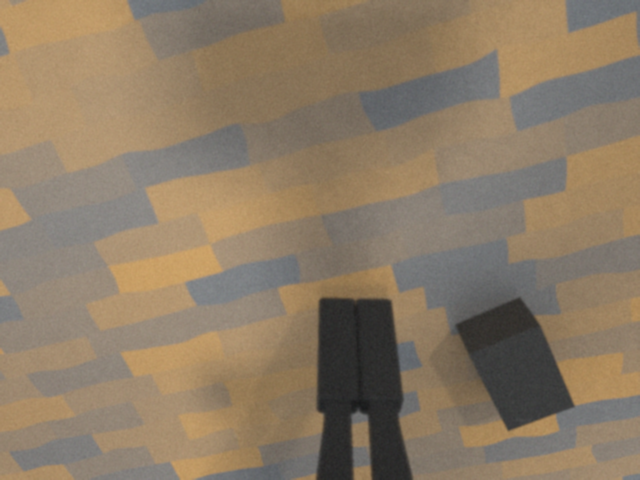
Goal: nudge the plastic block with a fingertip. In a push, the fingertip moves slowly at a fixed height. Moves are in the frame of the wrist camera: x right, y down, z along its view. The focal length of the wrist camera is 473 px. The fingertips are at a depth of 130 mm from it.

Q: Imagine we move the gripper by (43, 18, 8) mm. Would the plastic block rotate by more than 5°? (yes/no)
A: yes
